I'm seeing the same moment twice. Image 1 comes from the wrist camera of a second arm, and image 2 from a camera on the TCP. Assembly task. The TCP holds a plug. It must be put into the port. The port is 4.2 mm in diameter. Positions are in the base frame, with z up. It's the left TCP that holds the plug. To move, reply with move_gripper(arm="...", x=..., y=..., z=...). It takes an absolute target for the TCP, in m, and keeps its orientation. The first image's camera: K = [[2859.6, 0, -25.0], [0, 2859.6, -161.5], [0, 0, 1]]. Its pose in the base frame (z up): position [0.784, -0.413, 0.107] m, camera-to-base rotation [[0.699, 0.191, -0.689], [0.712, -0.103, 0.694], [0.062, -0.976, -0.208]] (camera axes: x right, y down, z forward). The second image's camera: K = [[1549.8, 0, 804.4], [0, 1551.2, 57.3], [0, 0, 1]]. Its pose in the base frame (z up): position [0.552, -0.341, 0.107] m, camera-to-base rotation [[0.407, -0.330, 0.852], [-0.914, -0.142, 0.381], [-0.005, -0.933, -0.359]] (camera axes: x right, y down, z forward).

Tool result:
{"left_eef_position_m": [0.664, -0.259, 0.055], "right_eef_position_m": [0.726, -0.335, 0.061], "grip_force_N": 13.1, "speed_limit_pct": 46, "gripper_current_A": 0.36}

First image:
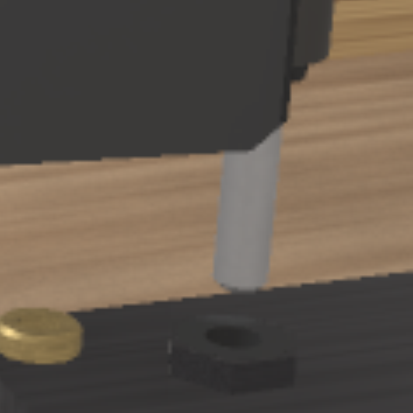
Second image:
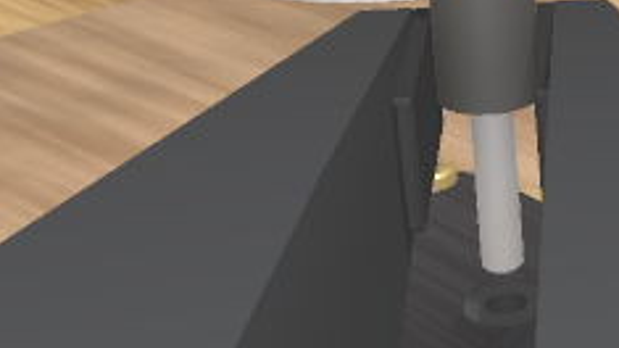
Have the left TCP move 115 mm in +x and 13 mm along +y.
move_gripper(arm="left", x=0.779, y=-0.246, z=0.055)
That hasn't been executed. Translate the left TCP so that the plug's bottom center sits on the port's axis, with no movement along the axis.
move_gripper(arm="left", x=0.664, y=-0.259, z=0.055)
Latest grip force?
13.1 N
